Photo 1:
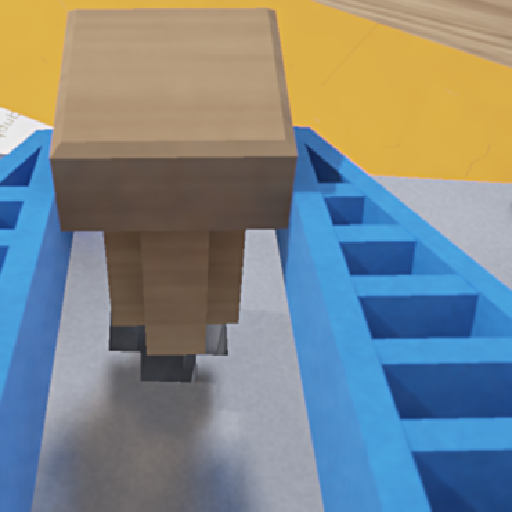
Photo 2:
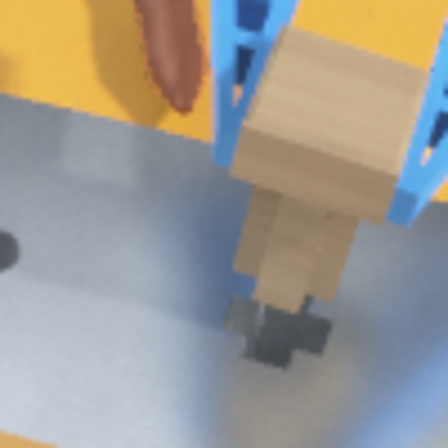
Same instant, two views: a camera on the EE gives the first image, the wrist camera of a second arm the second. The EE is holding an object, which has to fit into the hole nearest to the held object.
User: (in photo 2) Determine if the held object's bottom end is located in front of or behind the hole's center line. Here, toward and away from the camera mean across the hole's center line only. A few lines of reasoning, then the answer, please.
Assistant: Photo 2: bottom at (288, 269), hole at (277, 324)
Photo 1: bottom at (175, 301), hole at (168, 330)
Let g be the gap along the axis, d the offset away from photo 2's camera, and s the offset to the right in photo 2
s ≈ 0.4 mm
In photo 2 it looks 8.1 mm out along the axis: 0.65 g + 0.76 d = 8.1
In photo 1 it looks 3.5 mm out along the axis: 0.57 g - 0.79 d - 0.22 s = 3.5
Solving: g = 9.6 mm, d = 2.4 mm
=> behind
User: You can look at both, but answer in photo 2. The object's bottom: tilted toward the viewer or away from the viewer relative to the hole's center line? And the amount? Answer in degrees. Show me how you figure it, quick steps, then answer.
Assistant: Bottom at (288, 269)
30 mm back along its center line: (331, 124)
If it were straight, that would be at (309, 118)
The difference has a component of 1.9 px toward the viewer
At about 5.19 px/mm, that's 1.9 / 5.19 = 0.4 mm
Its tail end leans asin(0.4 / 30) = 1° that way, so its bottom points away from the viewer
=> 1° away
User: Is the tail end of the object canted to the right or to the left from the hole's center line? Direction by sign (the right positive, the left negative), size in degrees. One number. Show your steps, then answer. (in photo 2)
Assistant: Bottom at (288, 269)
30 mm back along its center line: (331, 124)
If it were straight, that would be at (309, 118)
The difference has a component of 22.5 px to the right
At about 7.64 px/mm, that's 22.5 / 7.64 = 2.9 mm
Its tail end leans asin(2.9 / 30) = 6° that way, so its bottom points to the left
=> 6
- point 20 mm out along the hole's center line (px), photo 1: (183, 230)
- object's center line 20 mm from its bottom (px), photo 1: (174, 188)
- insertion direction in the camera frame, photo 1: [-0.11, 0.69, 0.71]
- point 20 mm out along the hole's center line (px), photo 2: (290, 231)
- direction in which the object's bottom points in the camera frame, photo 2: [-0.10, 0.51, 0.85]
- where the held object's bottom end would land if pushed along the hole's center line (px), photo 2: (281, 313)
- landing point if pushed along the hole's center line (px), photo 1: (168, 345)
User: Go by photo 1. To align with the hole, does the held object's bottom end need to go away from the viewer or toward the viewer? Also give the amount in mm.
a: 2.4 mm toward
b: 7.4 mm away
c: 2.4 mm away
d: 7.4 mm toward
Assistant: c
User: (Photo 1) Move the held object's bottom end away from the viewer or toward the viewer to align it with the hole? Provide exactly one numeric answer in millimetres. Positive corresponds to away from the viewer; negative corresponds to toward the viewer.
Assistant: 2.4
